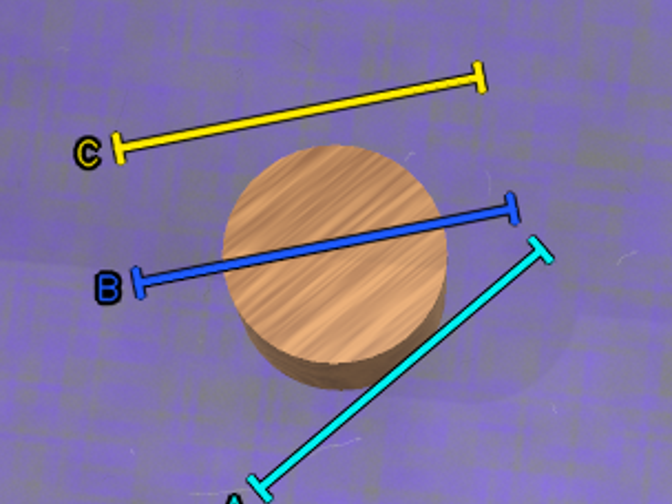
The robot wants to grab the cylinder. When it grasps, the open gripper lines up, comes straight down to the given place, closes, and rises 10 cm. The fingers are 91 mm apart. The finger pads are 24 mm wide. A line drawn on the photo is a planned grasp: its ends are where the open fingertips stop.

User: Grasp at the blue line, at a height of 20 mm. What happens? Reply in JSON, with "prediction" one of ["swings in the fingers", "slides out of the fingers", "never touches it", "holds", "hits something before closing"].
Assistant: {"prediction": "holds"}
